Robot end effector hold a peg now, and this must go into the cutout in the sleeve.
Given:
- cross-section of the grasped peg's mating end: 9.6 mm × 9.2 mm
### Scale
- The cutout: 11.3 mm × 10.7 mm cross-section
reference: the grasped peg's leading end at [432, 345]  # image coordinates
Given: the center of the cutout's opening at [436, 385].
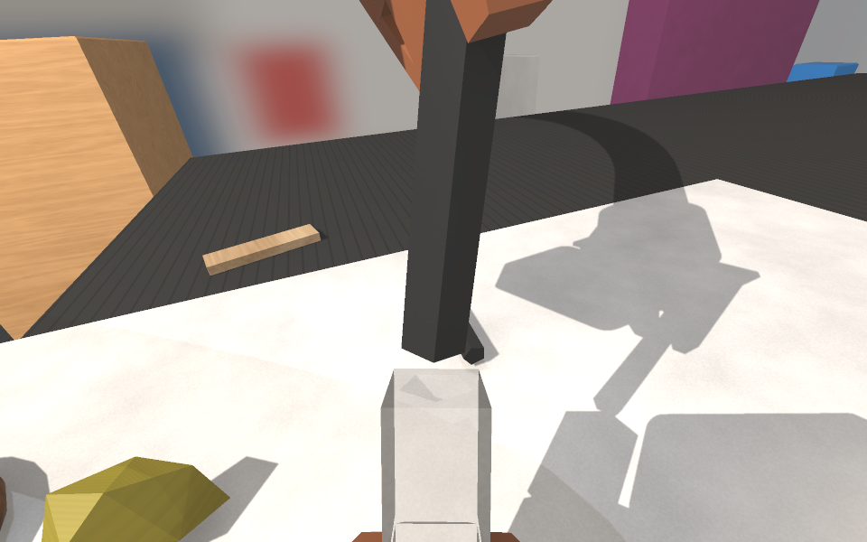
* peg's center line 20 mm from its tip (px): [445, 217]
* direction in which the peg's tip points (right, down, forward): [-0.09, 0.95, 0.30]
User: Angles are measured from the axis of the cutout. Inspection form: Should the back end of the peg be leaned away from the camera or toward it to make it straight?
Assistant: The back end should be leaned 13.2° away from the camera.
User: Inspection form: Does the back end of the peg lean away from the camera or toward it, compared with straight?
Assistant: The back end leans 13.2° toward the camera.
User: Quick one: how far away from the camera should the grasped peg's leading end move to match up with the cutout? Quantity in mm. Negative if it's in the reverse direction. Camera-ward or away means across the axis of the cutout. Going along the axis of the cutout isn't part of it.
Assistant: 0.5
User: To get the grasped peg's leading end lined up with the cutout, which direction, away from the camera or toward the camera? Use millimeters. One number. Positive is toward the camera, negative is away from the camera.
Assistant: -0.5
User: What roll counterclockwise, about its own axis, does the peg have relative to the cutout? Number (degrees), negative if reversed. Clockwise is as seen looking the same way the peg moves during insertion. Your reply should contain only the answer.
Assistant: 2.3
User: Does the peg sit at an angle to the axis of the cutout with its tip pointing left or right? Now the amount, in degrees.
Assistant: 5.2° left
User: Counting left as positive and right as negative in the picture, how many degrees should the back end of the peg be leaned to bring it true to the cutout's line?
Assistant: 5.2°
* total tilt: 14.2°
